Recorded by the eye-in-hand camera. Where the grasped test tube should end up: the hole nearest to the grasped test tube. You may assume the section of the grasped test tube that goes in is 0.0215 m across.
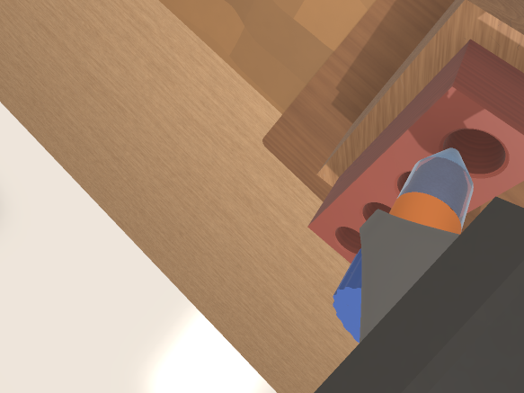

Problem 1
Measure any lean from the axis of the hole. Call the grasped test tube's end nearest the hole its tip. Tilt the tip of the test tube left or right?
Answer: Left

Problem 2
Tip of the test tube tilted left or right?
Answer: Right

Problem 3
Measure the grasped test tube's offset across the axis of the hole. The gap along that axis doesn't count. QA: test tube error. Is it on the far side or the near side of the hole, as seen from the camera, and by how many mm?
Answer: Far side, 2.3 mm

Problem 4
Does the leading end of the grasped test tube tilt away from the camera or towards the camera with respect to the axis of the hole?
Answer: away

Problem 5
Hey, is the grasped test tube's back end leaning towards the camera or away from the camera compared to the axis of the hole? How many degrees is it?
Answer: towards, 2°

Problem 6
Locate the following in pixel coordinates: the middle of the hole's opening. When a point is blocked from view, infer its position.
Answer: [472, 153]

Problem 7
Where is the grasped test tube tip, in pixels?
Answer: [452, 153]

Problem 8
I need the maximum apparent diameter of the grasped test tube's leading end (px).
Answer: 15 px

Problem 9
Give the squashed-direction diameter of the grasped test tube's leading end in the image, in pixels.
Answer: 10 px

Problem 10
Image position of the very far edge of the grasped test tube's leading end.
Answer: [451, 158]

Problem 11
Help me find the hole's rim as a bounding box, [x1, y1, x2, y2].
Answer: [442, 130, 505, 176]

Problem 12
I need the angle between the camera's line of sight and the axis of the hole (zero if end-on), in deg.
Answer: 37°

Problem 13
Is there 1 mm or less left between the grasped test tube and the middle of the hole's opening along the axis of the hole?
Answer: yes

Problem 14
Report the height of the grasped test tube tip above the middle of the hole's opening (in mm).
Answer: 0.3 mm

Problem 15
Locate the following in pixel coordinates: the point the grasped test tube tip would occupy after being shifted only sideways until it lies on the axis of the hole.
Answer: [472, 154]

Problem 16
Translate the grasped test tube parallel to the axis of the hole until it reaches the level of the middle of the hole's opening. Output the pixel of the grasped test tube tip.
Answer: [452, 153]

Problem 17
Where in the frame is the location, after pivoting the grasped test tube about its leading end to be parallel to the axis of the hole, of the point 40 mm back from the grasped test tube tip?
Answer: [432, 222]
